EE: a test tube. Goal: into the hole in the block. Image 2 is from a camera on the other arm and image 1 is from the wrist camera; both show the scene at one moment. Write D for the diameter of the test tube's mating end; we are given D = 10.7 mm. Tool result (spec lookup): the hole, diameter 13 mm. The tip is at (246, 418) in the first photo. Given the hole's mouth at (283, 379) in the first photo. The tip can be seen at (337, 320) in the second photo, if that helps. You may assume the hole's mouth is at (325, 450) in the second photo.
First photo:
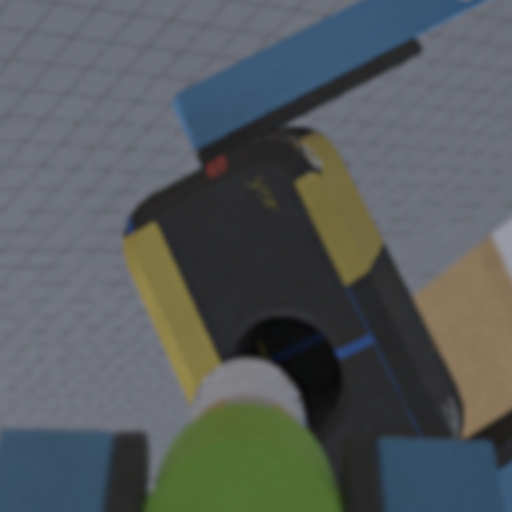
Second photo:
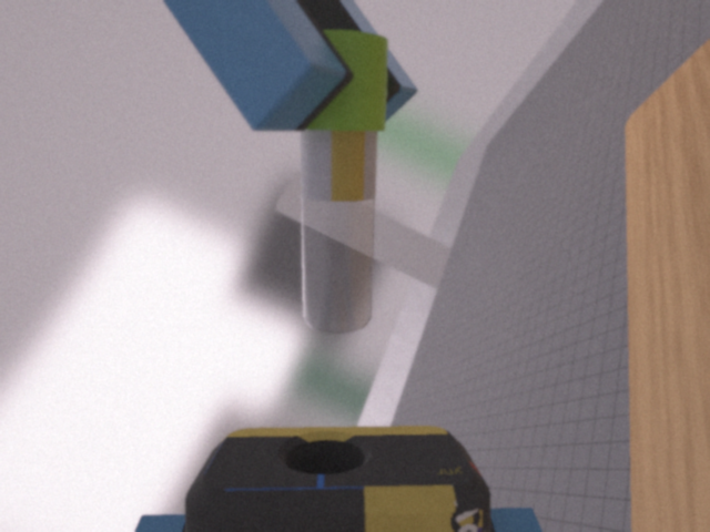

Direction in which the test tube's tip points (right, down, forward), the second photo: [-0.02, 0.96, 0.29]
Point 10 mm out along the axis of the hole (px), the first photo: (265, 408)
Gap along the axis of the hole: 21.7 mm
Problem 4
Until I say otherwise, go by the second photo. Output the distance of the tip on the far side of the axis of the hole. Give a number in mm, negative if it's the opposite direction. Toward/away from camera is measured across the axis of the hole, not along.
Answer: -1.7
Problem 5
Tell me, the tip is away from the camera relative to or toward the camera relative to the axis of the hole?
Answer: Toward
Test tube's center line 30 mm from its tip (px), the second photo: (339, 119)
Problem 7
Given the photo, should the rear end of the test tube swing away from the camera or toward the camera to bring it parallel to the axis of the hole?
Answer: Away
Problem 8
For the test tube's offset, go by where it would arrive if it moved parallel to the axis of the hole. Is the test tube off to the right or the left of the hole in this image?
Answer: The right
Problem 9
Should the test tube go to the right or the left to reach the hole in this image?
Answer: The left
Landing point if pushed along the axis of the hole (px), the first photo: (287, 355)
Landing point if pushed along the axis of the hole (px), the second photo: (337, 455)
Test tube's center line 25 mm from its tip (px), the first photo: (244, 490)
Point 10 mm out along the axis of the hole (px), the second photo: (325, 390)
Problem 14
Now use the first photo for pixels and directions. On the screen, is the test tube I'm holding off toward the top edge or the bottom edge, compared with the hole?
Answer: top
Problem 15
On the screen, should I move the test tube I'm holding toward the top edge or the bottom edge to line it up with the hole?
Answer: bottom
